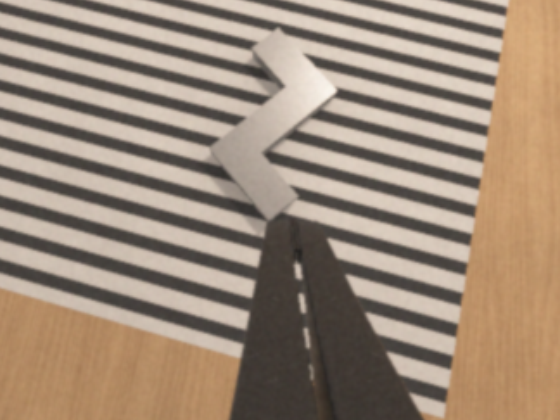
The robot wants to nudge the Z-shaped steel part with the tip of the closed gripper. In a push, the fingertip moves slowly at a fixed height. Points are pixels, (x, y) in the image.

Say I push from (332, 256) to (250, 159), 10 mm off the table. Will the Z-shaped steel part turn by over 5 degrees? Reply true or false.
true
